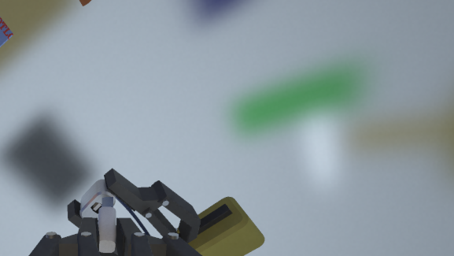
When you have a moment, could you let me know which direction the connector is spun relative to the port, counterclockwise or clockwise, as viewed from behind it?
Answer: Counterclockwise
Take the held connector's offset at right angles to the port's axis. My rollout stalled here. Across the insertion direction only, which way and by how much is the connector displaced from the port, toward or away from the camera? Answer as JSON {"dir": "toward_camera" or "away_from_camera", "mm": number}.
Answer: {"dir": "toward_camera", "mm": 8}
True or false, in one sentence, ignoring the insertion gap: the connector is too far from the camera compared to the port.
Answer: False, it is not too far from the camera.
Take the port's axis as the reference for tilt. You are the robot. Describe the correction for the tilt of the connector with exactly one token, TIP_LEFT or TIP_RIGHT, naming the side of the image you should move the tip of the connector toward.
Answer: TIP_LEFT
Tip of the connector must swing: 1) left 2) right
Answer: 1
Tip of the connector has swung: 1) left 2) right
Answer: 2
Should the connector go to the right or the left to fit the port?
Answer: It should go to the left.
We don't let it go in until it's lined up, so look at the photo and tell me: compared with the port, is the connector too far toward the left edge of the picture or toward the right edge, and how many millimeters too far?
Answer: Toward the right edge, 7 mm
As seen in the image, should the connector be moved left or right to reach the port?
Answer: Left
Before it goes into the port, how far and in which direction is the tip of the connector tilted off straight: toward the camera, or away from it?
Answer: 3° toward the camera
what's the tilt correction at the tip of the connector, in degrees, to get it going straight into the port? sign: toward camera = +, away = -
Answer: -3°
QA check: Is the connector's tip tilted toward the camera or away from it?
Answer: The tip is tilted 3° toward the camera.
